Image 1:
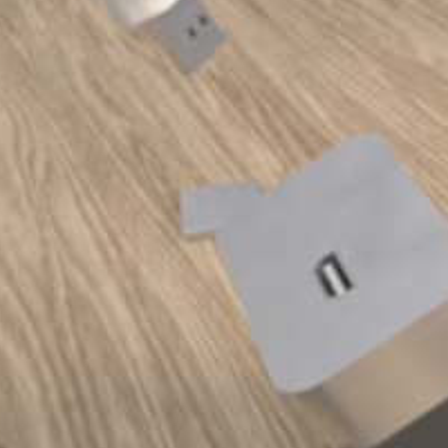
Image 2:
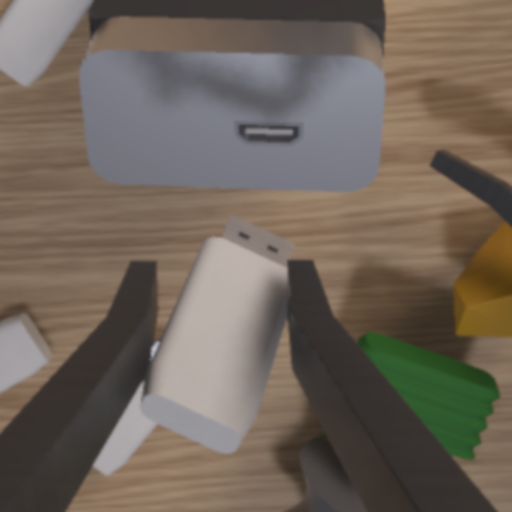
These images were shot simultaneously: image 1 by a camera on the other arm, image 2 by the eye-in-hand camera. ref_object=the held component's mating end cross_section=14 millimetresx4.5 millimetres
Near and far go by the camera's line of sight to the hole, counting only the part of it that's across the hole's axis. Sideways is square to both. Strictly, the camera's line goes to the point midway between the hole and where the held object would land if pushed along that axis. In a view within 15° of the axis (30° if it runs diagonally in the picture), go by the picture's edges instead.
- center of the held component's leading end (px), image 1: (203, 59)
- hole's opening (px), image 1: (331, 276)
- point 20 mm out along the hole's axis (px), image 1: (265, 187)
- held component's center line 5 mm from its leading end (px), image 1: (182, 29)
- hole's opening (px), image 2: (268, 133)
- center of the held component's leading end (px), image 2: (259, 236)
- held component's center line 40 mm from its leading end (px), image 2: (203, 387)
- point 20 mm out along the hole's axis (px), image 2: (264, 185)
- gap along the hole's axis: 41.8 mm
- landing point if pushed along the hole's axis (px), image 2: (269, 119)
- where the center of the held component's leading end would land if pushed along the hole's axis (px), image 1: (350, 264)
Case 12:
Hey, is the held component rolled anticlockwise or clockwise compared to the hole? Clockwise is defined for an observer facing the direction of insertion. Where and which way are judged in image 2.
clockwise
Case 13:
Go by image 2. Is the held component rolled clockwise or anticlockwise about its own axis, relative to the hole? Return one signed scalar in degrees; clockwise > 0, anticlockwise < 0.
21
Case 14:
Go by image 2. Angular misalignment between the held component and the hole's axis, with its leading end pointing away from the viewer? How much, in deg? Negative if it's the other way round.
-1
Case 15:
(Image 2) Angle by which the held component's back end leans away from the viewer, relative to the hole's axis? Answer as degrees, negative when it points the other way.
1
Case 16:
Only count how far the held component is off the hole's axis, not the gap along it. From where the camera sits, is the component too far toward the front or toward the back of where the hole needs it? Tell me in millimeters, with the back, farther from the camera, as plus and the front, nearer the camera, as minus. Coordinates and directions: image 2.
-3.9 mm
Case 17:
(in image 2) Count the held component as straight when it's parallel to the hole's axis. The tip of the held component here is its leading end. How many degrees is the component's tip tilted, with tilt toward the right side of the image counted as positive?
11°
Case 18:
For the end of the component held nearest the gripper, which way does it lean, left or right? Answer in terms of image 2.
left
